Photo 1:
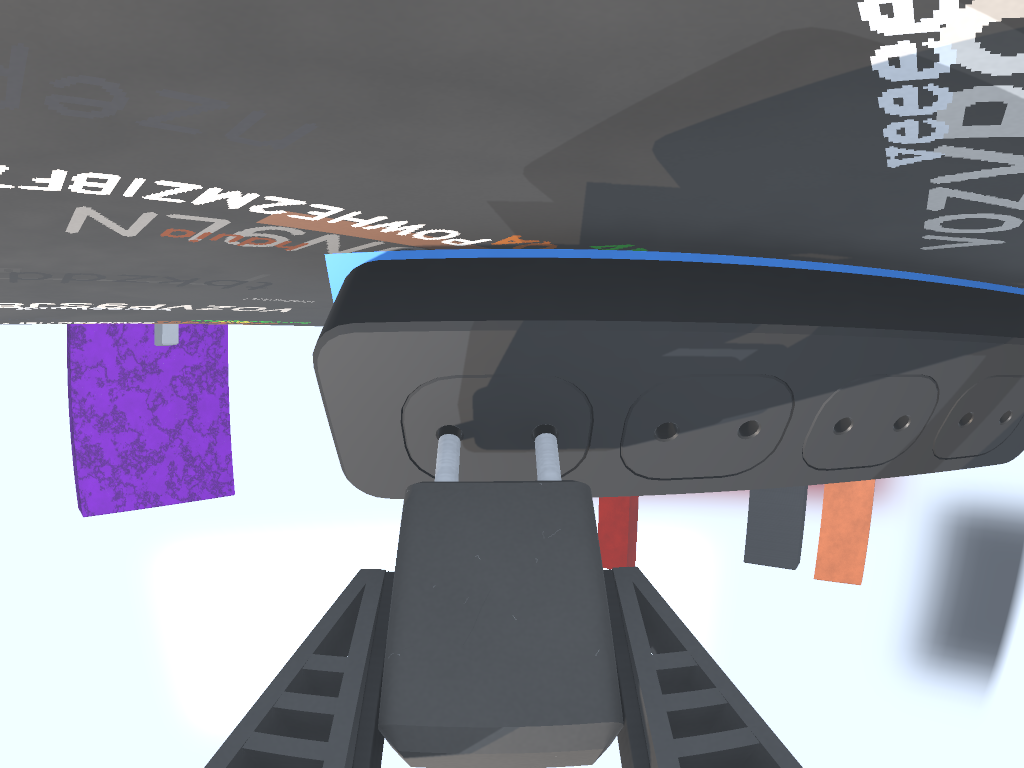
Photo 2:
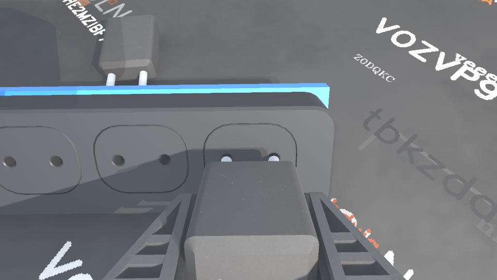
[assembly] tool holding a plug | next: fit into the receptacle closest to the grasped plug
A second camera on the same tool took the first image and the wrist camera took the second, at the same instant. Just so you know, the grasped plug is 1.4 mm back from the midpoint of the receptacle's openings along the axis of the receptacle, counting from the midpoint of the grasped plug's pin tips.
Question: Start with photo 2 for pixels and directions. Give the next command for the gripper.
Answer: It's lined up and straight, so slide it straight in.
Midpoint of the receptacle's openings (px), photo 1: [497, 434]
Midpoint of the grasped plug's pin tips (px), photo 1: [497, 439]
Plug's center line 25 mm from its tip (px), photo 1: [498, 545]
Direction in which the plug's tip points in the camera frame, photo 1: [-0.02, -0.64, 0.77]
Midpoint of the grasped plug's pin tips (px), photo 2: [250, 160]
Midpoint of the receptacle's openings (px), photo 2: [250, 159]
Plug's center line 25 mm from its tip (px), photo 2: [250, 192]
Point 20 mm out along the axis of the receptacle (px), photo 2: [250, 182]
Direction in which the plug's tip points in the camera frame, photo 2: [0.00, -0.36, 0.93]
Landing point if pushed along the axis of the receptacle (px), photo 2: [250, 159]
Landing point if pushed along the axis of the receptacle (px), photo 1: [497, 434]
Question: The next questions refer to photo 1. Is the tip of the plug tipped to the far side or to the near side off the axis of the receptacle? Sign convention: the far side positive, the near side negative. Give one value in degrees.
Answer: 0
